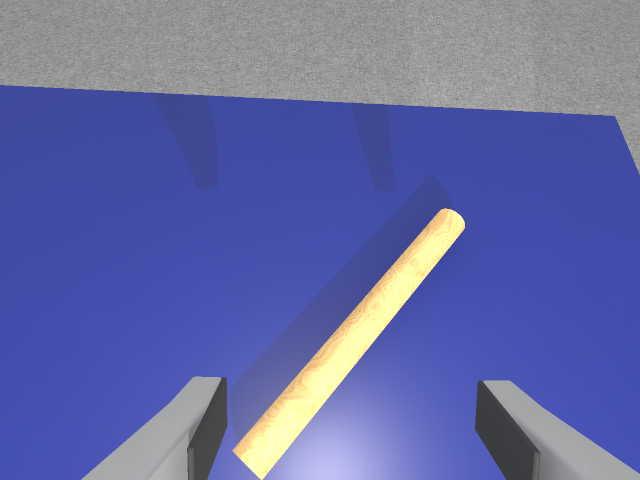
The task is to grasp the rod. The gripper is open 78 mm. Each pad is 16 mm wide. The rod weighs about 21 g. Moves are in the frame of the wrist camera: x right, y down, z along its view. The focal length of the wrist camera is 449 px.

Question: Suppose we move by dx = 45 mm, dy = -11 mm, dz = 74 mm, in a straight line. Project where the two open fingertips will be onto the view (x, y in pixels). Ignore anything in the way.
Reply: (353, 324) and (517, 326)

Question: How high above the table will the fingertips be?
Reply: 10 mm

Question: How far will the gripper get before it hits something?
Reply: About 69 mm
